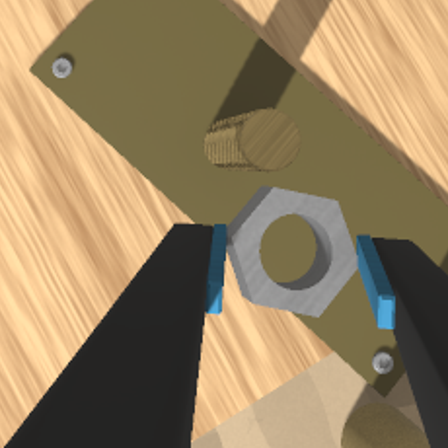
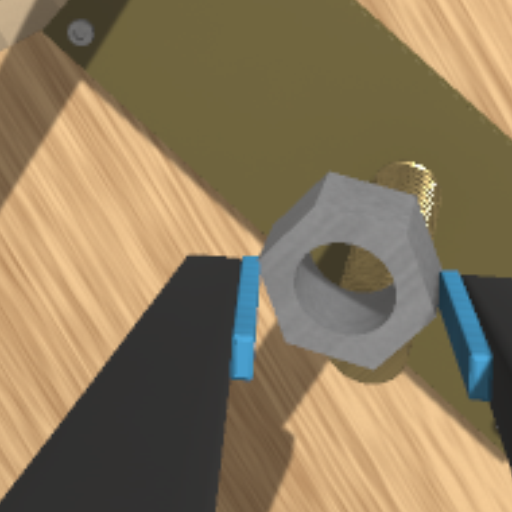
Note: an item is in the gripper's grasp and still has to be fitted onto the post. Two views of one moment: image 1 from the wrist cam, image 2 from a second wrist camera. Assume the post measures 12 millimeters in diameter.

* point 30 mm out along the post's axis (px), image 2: (328, 490)
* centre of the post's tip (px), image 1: (271, 139)
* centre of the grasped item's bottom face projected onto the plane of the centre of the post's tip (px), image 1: (273, 243)
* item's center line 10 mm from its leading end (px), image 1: (295, 251)
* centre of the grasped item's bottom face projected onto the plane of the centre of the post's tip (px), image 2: (365, 222)
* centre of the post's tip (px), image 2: (365, 347)
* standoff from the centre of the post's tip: 7.1 mm
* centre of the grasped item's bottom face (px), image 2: (357, 248)
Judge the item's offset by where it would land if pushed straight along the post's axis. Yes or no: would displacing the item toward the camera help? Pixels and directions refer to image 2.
No
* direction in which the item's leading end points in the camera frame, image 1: [-0.08, 0.18, 0.98]
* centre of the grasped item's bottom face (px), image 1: (281, 246)
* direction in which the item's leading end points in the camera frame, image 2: [0.30, -0.26, 0.92]
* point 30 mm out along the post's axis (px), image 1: (312, 135)
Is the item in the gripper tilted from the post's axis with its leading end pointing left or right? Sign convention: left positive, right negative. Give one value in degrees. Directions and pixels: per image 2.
0
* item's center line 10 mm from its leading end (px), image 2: (344, 288)
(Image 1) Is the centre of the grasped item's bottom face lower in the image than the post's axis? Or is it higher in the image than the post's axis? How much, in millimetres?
18.8 mm lower
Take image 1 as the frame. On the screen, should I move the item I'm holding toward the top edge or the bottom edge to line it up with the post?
top
